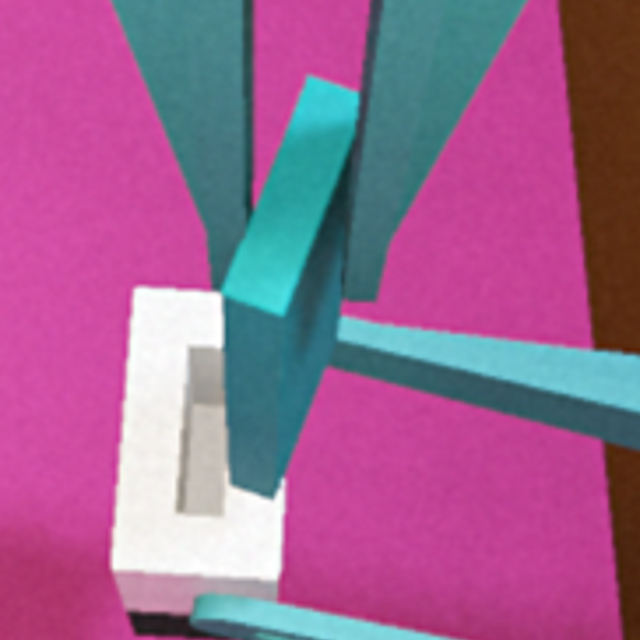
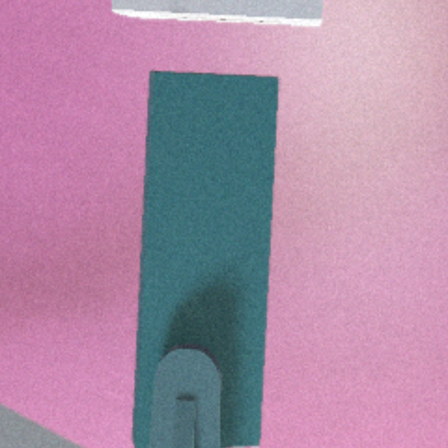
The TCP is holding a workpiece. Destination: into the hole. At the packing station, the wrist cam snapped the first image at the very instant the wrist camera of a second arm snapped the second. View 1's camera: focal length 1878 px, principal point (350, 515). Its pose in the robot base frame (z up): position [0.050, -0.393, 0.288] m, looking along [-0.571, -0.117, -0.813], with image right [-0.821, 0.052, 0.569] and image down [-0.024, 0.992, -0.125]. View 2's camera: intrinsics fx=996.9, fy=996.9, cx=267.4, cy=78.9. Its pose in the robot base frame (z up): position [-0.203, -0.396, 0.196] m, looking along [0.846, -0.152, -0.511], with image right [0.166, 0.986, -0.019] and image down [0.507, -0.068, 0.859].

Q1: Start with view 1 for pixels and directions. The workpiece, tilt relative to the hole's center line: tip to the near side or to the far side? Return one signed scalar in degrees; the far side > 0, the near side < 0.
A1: 0
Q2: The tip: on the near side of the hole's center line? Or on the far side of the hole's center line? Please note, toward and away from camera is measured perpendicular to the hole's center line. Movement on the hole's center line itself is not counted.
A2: Near side
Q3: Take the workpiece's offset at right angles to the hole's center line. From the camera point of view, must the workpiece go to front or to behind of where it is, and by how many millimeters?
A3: To behind, 1 mm
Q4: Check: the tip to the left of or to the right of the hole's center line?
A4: Right
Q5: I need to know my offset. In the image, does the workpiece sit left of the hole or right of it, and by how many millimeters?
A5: Right of it, 9 mm
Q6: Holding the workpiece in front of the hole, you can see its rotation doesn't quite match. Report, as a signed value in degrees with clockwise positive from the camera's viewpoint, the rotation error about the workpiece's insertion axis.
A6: +17 degrees
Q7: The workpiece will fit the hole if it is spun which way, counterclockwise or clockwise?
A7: counterclockwise
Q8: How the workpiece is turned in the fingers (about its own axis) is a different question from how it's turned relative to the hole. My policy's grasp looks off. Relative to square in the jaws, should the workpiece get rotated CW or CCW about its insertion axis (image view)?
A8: CCW
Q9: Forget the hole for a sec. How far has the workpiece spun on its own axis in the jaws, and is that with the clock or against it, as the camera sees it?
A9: 17 degrees with the clock
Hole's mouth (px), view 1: (205, 430)
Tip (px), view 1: (283, 412)
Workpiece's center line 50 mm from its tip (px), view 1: (293, 247)
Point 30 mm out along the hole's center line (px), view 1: (198, 347)
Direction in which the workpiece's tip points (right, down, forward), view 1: [-0.05, 0.24, 0.97]
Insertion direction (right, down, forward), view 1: [-0.05, 0.24, 0.97]
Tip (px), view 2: (214, 73)
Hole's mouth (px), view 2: (221, 19)
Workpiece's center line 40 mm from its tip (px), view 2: (202, 313)
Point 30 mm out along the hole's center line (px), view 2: (213, 190)
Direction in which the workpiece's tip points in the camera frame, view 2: [0.05, -1.00, -0.02]
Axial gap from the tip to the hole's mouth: 9 mm
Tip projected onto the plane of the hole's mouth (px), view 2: (217, 17)
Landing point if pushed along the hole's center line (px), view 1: (282, 435)
